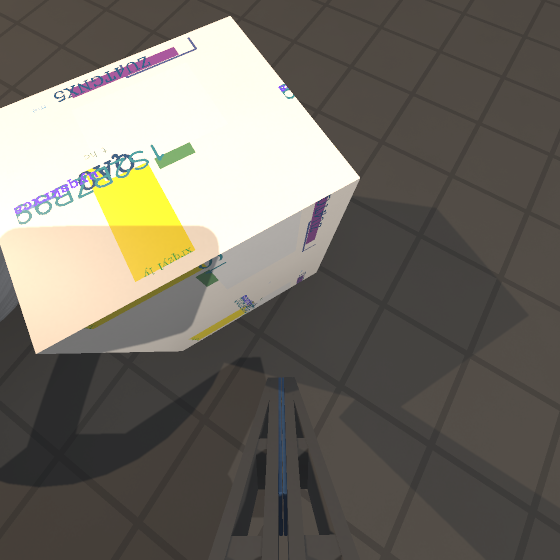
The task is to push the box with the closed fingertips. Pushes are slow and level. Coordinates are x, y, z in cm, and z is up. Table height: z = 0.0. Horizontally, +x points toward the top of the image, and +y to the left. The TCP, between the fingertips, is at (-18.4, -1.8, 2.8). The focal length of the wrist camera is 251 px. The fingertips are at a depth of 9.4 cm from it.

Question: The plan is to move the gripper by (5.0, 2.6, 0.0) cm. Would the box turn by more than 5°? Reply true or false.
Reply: false

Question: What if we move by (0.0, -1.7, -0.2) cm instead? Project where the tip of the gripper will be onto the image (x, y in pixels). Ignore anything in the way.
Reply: (326, 393)

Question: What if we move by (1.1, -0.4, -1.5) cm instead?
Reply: (290, 360)

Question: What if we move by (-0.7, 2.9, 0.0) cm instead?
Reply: (201, 413)

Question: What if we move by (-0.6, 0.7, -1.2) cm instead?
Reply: (263, 405)

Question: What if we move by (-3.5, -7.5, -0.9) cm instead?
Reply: (484, 491)
